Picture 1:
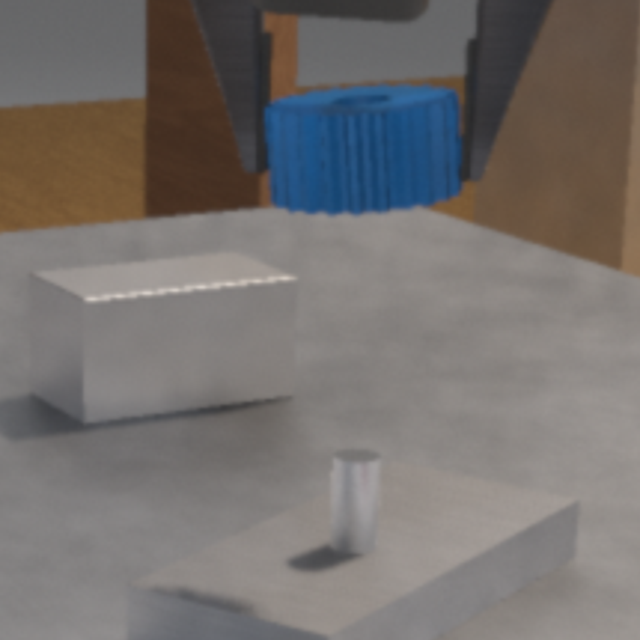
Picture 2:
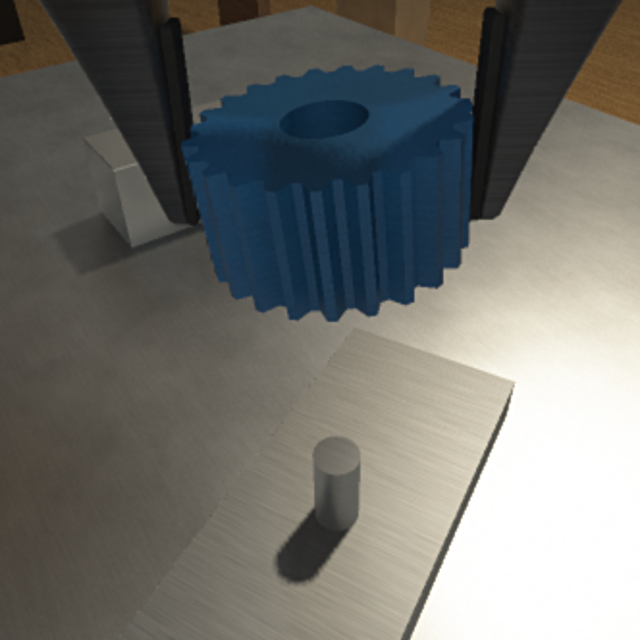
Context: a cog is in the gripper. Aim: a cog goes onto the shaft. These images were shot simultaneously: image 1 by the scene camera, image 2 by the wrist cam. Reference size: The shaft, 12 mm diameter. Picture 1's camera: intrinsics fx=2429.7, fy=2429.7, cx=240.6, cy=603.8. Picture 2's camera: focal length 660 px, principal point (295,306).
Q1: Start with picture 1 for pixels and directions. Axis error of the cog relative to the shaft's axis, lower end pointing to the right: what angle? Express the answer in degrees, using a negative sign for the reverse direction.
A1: 5
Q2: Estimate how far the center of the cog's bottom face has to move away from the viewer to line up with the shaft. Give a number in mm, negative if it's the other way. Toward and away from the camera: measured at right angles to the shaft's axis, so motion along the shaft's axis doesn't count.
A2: 3.3
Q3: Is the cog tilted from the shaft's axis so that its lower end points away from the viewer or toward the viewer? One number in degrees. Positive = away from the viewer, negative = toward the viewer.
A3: 0
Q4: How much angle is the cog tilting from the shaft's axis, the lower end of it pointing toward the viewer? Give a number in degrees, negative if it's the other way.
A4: 0
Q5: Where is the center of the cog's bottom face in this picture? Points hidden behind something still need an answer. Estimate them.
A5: (366,195)
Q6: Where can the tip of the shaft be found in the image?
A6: (356,455)
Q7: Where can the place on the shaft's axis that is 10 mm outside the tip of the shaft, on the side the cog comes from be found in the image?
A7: (358,417)
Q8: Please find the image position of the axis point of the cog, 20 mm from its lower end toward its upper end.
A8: (361,112)
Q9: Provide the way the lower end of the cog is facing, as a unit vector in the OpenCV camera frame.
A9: [0.07, 0.94, 0.34]
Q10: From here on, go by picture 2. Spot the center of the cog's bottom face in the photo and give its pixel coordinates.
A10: (337,238)
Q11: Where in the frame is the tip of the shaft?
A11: (336,454)
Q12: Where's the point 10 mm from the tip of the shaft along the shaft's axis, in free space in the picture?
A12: (336,428)
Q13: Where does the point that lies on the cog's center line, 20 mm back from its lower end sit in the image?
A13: (326,136)
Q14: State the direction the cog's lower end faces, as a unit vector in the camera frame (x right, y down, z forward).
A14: [0.13, 0.77, 0.63]
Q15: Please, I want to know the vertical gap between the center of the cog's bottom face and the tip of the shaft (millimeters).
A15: 66.6 mm
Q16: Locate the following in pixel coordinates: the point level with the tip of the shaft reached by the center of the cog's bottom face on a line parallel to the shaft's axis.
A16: (337,465)
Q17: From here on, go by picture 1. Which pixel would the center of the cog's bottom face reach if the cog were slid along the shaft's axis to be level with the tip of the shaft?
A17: (357,459)
